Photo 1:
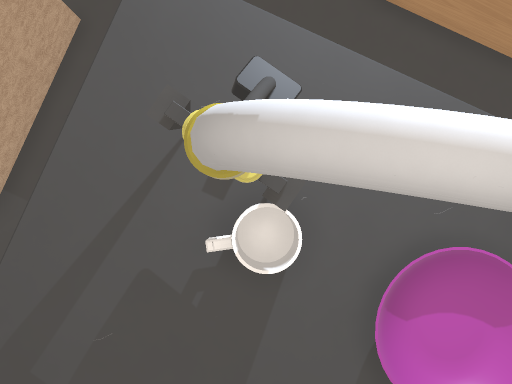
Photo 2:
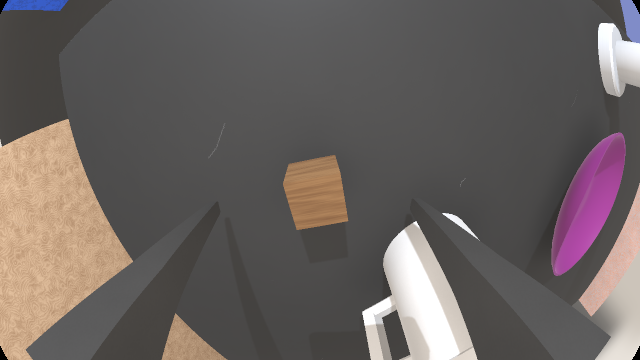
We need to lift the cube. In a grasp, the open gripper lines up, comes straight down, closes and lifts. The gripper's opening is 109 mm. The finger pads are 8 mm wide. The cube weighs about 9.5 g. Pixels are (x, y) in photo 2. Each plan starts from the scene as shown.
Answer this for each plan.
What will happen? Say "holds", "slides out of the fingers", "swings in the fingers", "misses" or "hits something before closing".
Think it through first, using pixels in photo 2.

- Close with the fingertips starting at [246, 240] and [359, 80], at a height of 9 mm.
Way in: clear.
The fingers overlap it by 17 mm from their tips.
They meet a corner or a slope.
That's too steep for friction to hold.
Answer: slides out of the fingers

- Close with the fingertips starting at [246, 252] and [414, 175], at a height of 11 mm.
Way in: clear.
The fingers overlap it by 15 mm from their tips.
They meet a corner or a slope.
That's too steep for friction to hold.
Answer: slides out of the fingers

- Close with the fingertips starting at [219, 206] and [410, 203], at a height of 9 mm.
Way in: clear.
The fingers overlap it by 16 mm from their tips.
Width at the pads: 25 mm
Once gripped, the pads press on it about 5° from head-on.
Weight: about 9.5 g
Center of mass: [316, 190], 11 mm horizontally from the middle of where it's gripped
The pads can hold that.
Answer: holds
